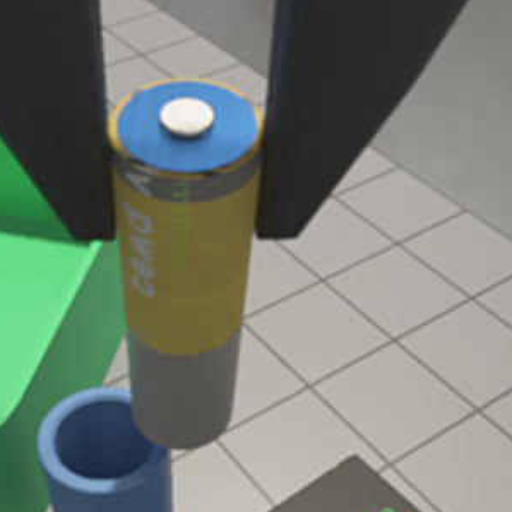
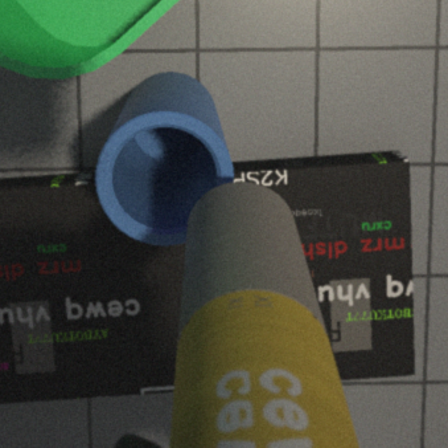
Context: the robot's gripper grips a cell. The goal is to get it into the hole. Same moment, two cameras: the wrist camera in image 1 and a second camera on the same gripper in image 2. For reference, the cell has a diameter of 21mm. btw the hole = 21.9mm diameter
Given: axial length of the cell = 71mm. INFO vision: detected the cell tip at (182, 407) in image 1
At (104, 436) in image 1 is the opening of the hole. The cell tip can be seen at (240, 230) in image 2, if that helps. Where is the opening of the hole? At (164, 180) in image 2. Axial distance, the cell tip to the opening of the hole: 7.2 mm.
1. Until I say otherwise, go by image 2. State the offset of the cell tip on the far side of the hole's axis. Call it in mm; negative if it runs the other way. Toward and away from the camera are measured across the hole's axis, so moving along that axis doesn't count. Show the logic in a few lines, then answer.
Image 2: tip at (240, 230), hole at (164, 180)
Image 1: tip at (182, 407), hole at (104, 436)
Let g be the gap along the axis, d the offset away from image 2's camera, and s the offset to the right in image 2
s ≈ 14.3 mm
In image 2 it looks 8.2 mm out along the axis: 0.34 g + 0.93 d - 0.17 s = 8.2
In image 1 it looks 3.6 mm out along the axis: 0.62 g - 0.69 d + 0.38 s = 3.6
Solving: g = 6.9 mm, d = 8.9 mm
=> +8.9
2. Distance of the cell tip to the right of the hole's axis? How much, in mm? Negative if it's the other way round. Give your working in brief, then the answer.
Tip at (240, 230), hole at (164, 180)
Gap along the axis ≈ 7.2 mm
Pushed straight in, it lands at (237, 215)
Its miss has a component of 68.9 px to the right
Scale that way ≈ 4.83 px/mm
Offset = 68.9 / 4.83 = 14.3 mm
=> +14.3
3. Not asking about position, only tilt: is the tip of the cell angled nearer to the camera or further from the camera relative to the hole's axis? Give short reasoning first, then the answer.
If it were straight, the cell would be seen about 25° from end-on
It's seen about 31° from end-on
Its back end leans 31 - 25 = 6° further from the camera, so its tip points nearer to the camera
=> nearer
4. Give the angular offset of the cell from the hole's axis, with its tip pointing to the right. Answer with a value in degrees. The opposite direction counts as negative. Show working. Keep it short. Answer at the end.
Tip at (240, 230)
30 mm back along its center line: (252, 346)
If it were straight, that would be at (264, 325)
The difference has a component of 13.6 px to the left
At about 7.16 px/mm, that's 13.6 / 7.16 = 1.9 mm
Its back end leans asin(1.9 / 30) = 4° that way, so its tip points to the right
=> +4
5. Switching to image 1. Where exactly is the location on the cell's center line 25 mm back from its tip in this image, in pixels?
(183, 332)
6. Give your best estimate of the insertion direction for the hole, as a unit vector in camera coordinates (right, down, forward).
[0.02, 0.65, 0.76]
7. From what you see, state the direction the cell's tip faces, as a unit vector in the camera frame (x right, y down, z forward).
[0.00, 0.56, 0.83]
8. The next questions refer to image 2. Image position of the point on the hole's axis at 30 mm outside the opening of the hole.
(158, 248)
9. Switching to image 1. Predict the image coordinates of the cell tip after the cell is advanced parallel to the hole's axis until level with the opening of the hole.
(182, 428)
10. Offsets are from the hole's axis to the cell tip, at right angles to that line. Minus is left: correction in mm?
-16.8 mm
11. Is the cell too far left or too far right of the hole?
right
